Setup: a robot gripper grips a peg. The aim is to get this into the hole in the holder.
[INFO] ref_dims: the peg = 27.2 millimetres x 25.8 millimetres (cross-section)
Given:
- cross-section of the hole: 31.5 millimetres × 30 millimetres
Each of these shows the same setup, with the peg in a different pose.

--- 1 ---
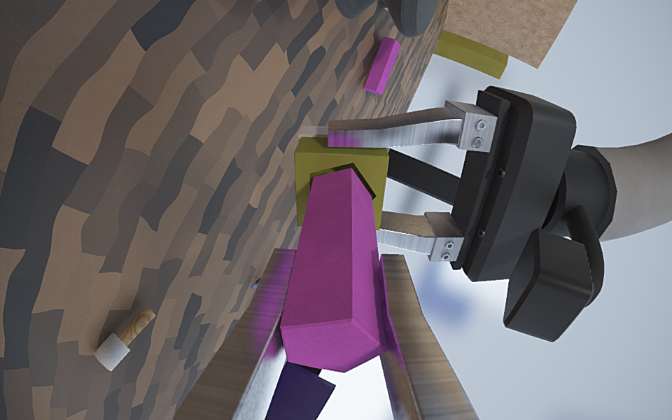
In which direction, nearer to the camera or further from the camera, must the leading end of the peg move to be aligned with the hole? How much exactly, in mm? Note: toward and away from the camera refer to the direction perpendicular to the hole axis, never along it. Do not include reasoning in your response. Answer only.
0.0 mm

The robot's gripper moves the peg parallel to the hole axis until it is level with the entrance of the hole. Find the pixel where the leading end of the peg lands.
[339, 194]

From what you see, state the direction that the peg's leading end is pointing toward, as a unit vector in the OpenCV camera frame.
[0.04, -0.54, 0.84]

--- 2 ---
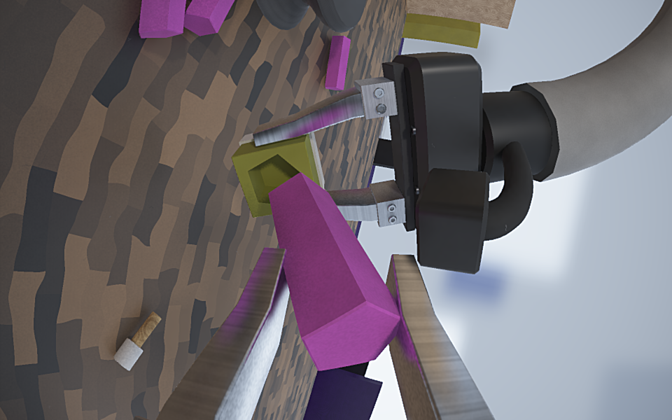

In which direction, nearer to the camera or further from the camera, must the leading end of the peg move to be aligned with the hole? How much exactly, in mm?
Further, 7.3 mm

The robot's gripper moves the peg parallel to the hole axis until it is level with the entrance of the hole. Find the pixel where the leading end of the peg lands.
[302, 177]

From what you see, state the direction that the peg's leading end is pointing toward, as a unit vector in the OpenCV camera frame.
[-0.28, -0.47, 0.84]

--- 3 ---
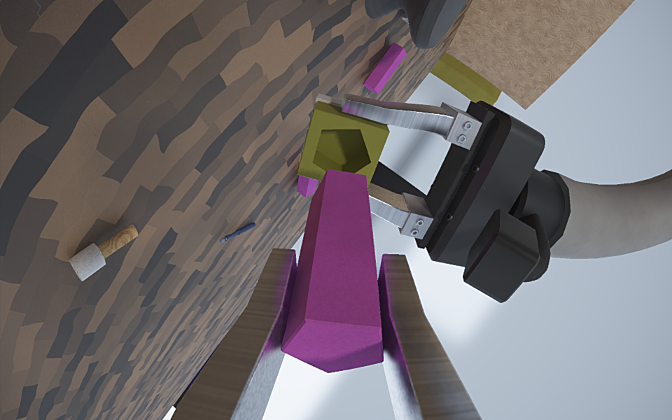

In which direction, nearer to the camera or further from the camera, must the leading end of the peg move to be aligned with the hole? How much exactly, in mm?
Nearer, 7.9 mm

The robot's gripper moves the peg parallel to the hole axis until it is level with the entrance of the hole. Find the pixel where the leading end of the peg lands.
[343, 167]

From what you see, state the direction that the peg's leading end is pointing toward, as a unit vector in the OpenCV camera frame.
[0.04, -0.54, 0.84]

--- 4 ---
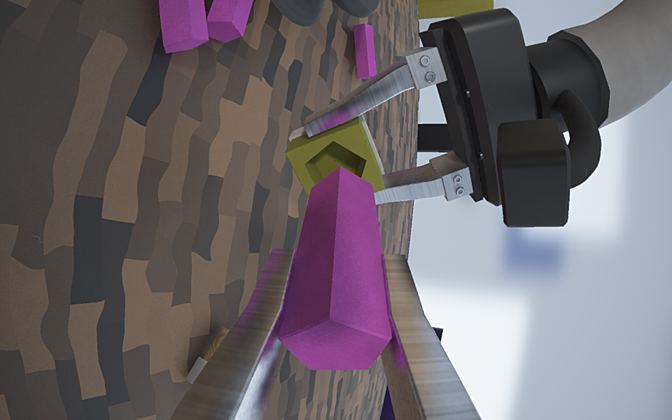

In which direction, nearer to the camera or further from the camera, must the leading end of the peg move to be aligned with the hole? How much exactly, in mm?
Nearer, 1.3 mm

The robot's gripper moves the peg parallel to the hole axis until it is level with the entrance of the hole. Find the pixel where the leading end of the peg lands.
[343, 174]

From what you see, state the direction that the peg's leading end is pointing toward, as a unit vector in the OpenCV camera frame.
[0.04, -0.54, 0.84]

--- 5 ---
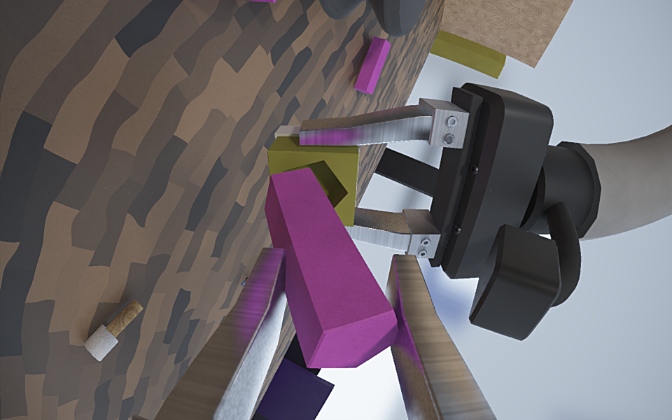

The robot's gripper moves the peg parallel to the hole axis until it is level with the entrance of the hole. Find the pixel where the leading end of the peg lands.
[295, 186]

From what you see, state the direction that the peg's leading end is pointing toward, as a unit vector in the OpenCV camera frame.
[-0.32, -0.54, 0.78]

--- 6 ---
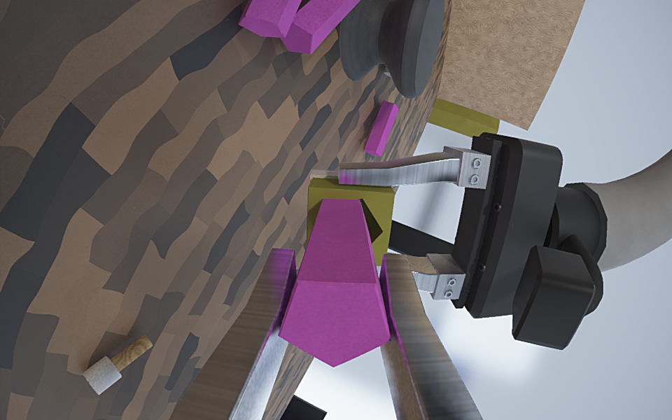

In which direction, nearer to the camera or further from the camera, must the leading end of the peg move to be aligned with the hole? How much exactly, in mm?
Further, 3.6 mm

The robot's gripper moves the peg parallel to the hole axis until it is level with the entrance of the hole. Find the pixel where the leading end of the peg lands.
[340, 222]

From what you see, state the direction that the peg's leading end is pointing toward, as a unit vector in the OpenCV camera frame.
[0.03, -0.27, 0.96]
